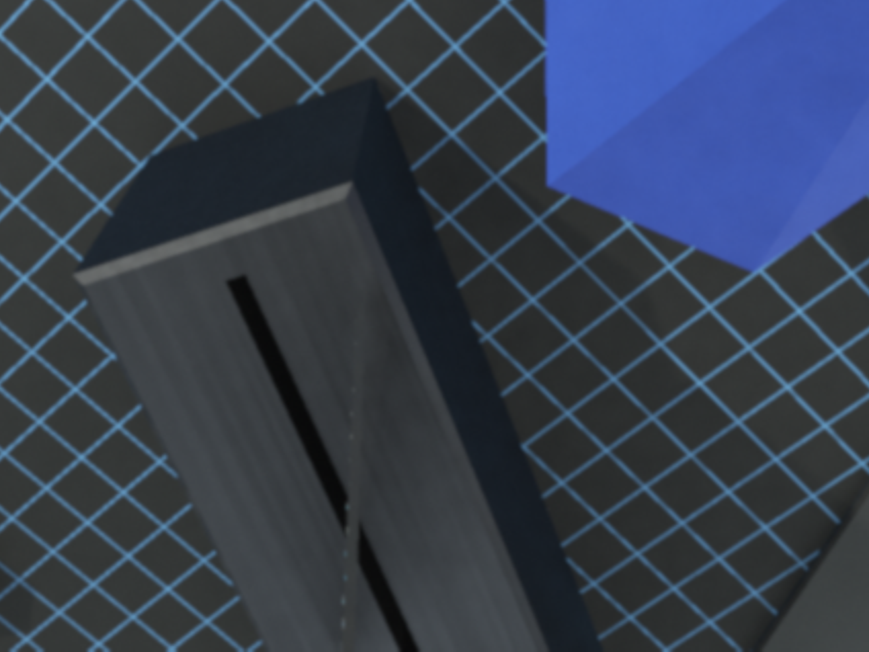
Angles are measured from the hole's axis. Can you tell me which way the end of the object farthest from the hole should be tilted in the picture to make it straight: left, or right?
Left
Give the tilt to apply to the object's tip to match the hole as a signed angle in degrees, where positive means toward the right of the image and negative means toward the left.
+3.6°
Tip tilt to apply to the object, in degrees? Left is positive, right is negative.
-3.6°
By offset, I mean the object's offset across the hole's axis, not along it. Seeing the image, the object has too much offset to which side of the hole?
The right
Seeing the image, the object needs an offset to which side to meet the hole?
The left
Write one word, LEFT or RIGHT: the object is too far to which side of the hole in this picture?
RIGHT
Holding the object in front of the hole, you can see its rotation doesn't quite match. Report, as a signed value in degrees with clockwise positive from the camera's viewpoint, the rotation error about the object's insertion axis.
+23.7 degrees
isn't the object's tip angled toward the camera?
yes
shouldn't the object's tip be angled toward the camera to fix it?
no
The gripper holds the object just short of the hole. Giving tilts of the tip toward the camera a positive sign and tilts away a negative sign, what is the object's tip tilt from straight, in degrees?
+3.1°
